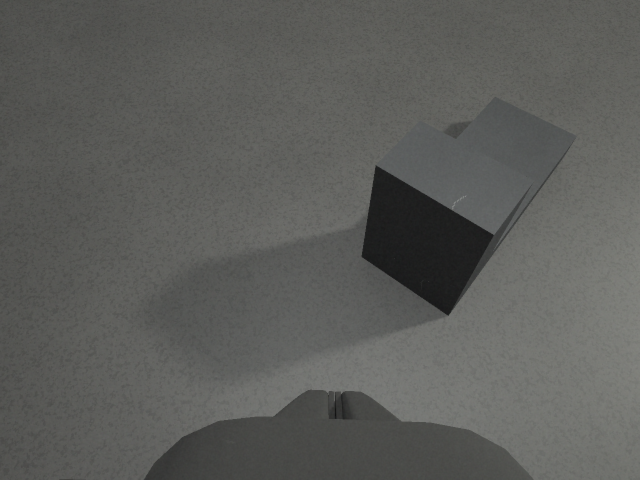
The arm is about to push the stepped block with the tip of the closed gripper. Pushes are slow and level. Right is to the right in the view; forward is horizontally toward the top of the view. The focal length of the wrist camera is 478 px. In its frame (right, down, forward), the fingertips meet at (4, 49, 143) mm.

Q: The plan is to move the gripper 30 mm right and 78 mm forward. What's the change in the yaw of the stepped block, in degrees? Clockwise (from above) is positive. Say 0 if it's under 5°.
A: 7
